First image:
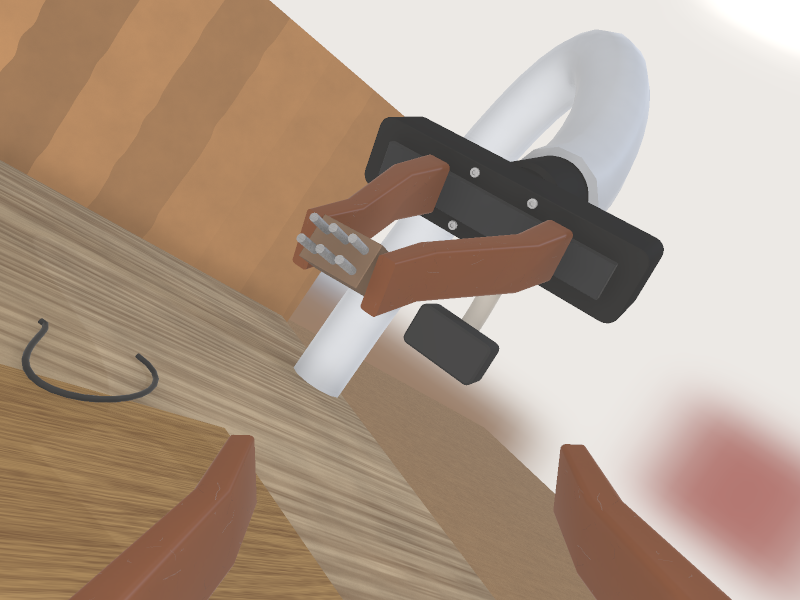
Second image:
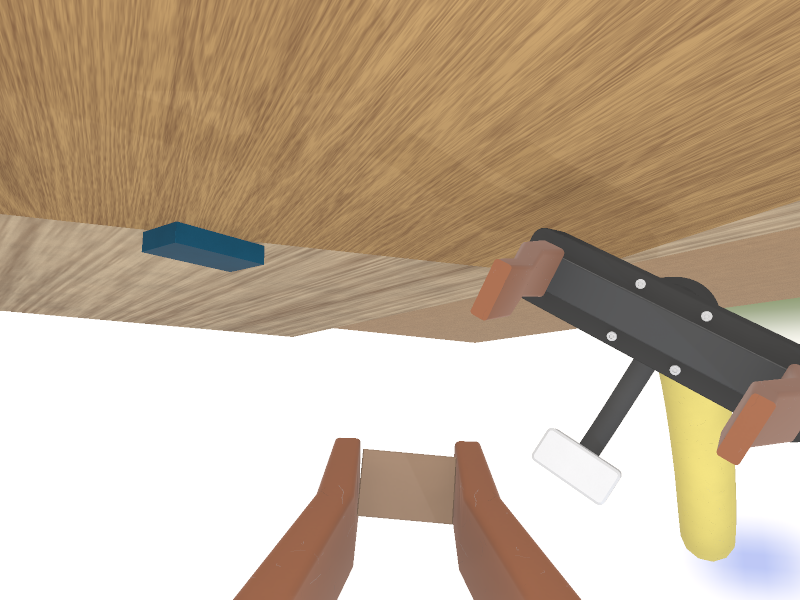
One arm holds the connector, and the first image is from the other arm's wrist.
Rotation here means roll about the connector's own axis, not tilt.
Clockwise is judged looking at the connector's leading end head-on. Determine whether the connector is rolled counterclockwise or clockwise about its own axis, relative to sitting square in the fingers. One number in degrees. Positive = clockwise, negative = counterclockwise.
-3.4
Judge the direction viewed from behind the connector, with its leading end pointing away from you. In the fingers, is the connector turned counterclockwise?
no
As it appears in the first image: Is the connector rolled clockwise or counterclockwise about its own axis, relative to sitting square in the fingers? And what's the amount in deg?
counterclockwise, 3.4 deg
